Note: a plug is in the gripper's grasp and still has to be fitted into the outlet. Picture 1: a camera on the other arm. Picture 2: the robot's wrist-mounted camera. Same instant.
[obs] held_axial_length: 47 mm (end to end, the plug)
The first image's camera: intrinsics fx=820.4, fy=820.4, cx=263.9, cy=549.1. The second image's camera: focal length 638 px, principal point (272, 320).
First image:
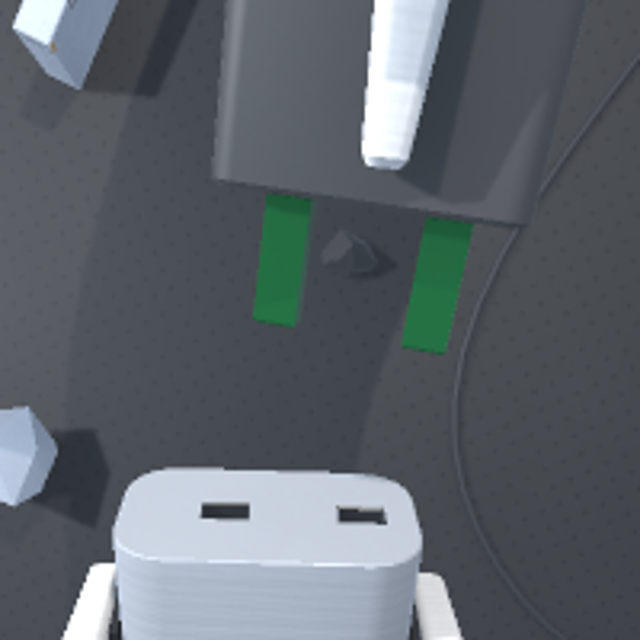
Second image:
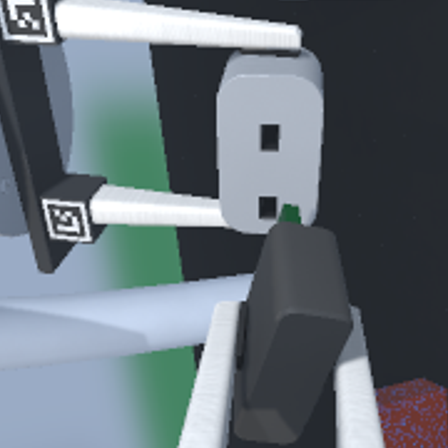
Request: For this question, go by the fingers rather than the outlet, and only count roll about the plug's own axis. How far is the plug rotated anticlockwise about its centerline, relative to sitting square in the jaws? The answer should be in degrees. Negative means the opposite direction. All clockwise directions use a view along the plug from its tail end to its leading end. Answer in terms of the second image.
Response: -15
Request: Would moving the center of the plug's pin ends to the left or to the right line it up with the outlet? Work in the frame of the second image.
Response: Left
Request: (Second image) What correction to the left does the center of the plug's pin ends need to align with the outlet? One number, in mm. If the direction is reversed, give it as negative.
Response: +4
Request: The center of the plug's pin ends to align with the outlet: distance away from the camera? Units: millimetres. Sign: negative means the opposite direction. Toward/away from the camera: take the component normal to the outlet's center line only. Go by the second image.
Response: -7
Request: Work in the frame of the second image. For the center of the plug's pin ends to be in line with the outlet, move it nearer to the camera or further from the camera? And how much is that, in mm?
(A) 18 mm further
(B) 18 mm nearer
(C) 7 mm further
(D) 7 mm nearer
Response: D
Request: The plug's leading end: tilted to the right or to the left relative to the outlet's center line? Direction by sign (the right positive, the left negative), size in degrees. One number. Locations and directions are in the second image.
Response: -6
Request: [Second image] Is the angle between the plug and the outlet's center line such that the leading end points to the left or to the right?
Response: Left
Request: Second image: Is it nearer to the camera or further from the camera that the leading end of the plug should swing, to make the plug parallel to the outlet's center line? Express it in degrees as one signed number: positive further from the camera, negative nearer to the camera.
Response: +5
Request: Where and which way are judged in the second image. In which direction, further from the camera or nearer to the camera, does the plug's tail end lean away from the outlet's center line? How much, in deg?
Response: Further, 5°
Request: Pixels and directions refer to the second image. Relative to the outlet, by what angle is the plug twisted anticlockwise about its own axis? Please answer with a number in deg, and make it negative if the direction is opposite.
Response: -14
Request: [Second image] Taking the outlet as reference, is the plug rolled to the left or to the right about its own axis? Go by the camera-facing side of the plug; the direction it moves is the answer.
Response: Right
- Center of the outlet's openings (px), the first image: (293, 512)
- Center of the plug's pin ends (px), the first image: (348, 336)
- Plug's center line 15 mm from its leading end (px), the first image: (366, 227)
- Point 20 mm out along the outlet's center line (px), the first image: (299, 396)
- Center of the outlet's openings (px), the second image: (268, 174)
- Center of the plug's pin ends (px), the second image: (275, 247)
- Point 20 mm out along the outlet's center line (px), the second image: (265, 208)
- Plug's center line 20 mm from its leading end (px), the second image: (280, 299)
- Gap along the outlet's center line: 28 mm
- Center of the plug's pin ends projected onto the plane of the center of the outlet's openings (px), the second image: (279, 196)
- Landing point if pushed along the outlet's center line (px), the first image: (335, 504)
